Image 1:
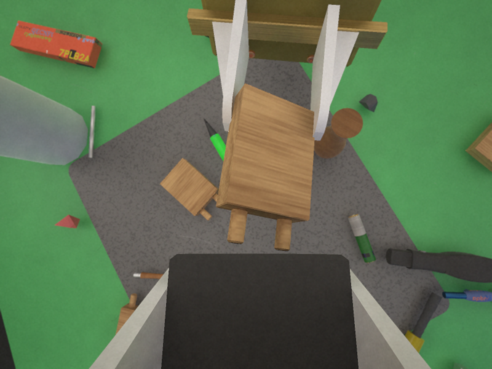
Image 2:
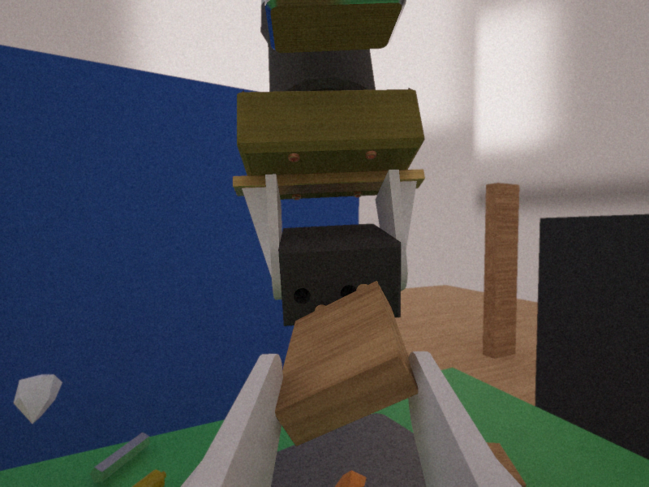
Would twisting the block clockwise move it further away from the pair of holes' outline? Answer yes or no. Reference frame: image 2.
No

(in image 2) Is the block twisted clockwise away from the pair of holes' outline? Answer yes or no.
No

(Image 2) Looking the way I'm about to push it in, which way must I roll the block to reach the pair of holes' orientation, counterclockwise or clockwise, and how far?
Clockwise, 27°.

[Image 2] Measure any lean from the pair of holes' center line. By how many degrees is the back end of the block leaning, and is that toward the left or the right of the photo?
7°, toward the left.

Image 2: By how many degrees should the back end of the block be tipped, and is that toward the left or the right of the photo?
7°, toward the right.

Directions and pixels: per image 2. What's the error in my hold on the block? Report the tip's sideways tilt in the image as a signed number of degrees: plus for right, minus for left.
7°

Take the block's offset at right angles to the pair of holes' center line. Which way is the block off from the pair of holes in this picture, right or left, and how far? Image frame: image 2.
Right, 6 mm

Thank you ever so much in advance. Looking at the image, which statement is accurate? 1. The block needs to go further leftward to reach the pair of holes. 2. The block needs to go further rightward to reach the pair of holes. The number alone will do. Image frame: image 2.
1

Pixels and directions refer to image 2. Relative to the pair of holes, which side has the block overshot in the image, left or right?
Right

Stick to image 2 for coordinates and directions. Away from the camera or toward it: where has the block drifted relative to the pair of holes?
Away from it

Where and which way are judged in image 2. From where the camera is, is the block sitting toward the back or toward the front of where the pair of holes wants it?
back

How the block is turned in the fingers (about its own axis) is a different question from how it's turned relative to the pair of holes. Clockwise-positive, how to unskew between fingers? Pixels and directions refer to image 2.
+27°

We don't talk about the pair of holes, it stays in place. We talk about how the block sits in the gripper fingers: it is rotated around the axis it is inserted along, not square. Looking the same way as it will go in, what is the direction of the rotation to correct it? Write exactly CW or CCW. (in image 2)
CW
